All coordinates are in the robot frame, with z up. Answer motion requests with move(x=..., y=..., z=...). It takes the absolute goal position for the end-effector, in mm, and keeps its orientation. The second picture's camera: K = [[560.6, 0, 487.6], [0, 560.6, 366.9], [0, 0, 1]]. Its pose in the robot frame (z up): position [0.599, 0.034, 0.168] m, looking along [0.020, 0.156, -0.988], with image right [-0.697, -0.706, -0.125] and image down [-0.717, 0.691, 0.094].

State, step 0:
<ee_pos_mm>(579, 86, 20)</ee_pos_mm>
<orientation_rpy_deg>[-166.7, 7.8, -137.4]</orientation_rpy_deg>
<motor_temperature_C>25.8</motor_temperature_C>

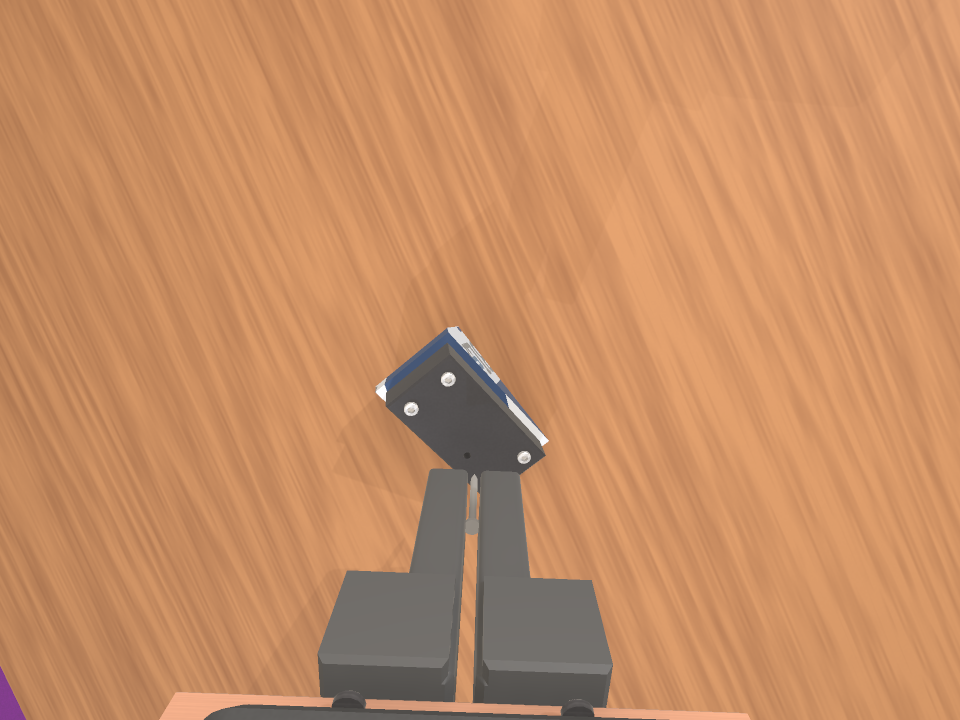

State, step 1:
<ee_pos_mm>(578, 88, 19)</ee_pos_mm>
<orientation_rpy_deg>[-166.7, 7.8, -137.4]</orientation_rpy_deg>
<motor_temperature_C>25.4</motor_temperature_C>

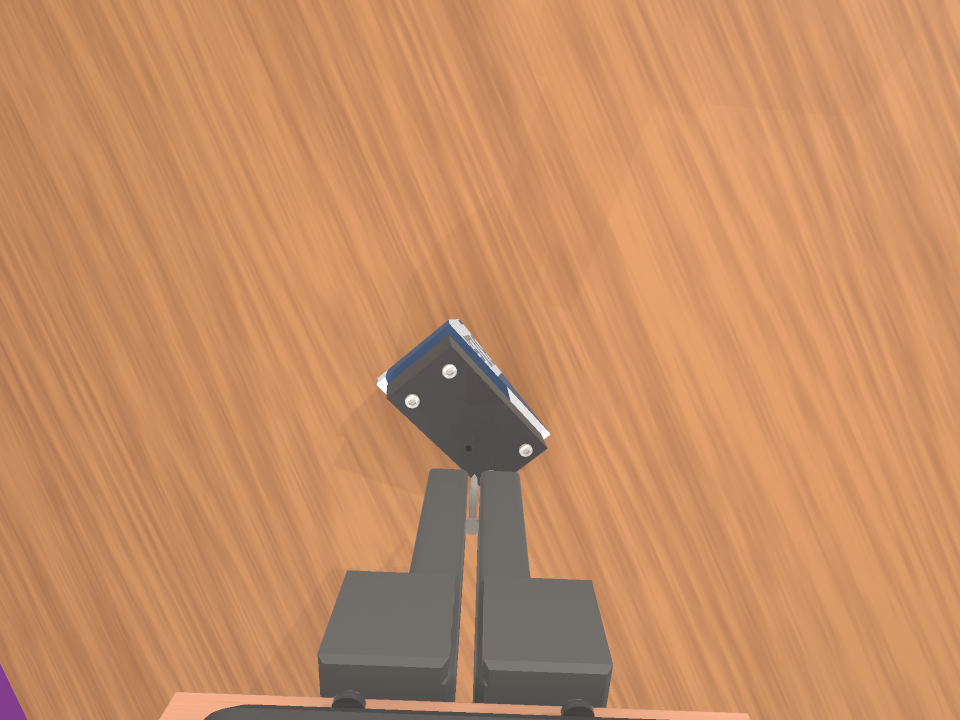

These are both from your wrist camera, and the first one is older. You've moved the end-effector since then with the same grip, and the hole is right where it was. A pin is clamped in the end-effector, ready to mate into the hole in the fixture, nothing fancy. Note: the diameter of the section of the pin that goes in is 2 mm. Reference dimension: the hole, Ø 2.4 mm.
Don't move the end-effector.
move(x=578, y=88, z=19)
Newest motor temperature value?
25.4 C
